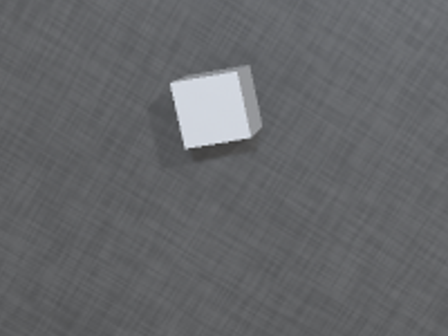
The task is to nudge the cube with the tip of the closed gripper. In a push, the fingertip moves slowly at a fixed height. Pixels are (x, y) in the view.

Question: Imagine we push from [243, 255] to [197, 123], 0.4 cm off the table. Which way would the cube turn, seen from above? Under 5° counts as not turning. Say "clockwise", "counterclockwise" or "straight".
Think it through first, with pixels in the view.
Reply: In the view, it goes mostly up.
The center of mass is at [218, 105]. Projected to the push's height, it's at [222, 102].
The push's line passes left of the center of mass.
Pushing up, left of the center of mass, turns it clockwise.
Answer: clockwise
